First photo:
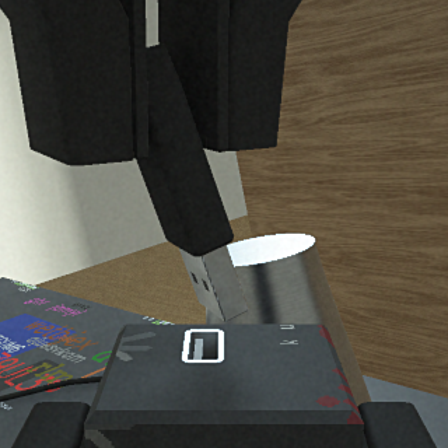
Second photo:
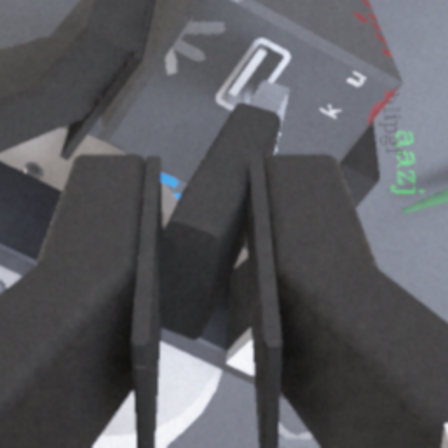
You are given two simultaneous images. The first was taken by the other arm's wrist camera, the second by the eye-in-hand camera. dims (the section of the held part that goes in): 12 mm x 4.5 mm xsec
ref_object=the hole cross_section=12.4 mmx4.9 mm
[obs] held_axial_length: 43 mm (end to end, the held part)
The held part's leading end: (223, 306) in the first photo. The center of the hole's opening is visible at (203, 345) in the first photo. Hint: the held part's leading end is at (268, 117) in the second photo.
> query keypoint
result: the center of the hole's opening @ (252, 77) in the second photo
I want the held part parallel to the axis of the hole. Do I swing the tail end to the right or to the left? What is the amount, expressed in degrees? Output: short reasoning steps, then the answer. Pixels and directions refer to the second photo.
Tip at (268, 117)
30 mm back along its center line: (215, 220)
If it were straight, that would be at (288, 248)
The difference has a component of 68.8 px to the left
At about 7.85 px/mm, that's 68.8 / 7.85 = 8.8 mm
Its tail end leans asin(8.8 / 30) = 17° that way, so its tip points to the right
So: Right, 17°
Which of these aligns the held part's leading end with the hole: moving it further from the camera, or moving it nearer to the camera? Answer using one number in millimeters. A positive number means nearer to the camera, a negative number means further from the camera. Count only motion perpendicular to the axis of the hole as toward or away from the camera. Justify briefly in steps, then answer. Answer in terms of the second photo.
The second photo: tip at (268, 117), hole at (252, 77)
The first photo: tip at (223, 306), hole at (203, 345)
Let g be the gap along the axis, d the offset away from the second photo's camera, and s the offset to the right in the second photo
s ≈ 1.8 mm
In the second photo it looks 6.4 mm out along the axis: 0.51 g + 0.86 d - 0.01 s = 6.4
In the first photo it looks 6.2 mm out along the axis: 0.93 g - 0.3 d + 0.23 s = 6.2
Solving: g = 7.2 mm, d = 3.2 mm
So: 3.2
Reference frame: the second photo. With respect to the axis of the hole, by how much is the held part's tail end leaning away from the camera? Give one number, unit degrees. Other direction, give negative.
-9
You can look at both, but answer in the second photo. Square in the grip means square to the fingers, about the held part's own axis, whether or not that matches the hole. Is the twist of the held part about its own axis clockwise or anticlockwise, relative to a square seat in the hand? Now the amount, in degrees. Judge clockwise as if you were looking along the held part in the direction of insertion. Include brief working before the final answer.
Across its tip, its midline runs from (255, 112) to (282, 121)
Square in the fingers, that would run from (255, 115) to (283, 119)
So it's rolled about 10° clockwise
So: Clockwise, 10°
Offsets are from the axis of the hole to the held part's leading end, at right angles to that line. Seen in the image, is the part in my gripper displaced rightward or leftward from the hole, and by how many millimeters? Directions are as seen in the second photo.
Rightward, 1.8 mm
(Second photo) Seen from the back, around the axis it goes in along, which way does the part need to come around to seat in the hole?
Clockwise
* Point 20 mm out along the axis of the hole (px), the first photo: (203, 229)
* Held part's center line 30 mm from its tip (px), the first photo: (161, 134)
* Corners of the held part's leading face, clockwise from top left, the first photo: (198, 303), (221, 291), (250, 310), (225, 322)
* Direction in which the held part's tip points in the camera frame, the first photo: [0.32, 0.91, 0.27]
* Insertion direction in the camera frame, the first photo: [0.00, 0.98, 0.20]
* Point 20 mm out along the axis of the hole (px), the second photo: (261, 149)
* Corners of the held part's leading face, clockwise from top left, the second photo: (262, 79), (290, 87), (275, 154), (248, 145)
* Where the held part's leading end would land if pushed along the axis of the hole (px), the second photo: (265, 92)
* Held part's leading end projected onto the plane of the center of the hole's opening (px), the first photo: (223, 348)
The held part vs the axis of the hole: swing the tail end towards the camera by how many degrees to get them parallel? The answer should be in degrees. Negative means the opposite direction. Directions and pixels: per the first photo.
-4
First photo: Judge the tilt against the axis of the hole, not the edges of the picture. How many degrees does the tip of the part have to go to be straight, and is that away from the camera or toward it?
4°, toward the camera
